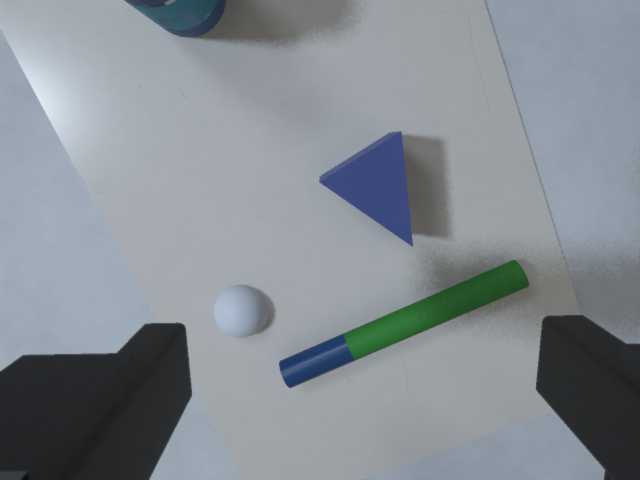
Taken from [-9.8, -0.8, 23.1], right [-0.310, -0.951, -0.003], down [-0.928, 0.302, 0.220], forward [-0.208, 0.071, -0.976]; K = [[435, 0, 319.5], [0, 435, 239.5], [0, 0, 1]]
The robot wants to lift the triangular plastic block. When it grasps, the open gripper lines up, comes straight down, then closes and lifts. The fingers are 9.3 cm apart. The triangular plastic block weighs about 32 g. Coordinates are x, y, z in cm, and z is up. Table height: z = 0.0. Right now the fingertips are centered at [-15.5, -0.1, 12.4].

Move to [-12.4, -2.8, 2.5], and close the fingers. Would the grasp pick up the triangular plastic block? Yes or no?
Yes

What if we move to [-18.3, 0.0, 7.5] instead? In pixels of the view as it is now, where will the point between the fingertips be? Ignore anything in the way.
[368, 358]

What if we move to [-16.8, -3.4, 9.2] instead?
[456, 317]
